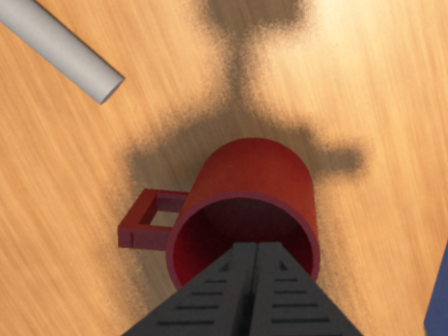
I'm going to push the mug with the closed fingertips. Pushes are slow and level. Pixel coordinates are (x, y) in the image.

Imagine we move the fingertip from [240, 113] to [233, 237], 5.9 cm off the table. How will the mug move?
It slides along with almost no turn.
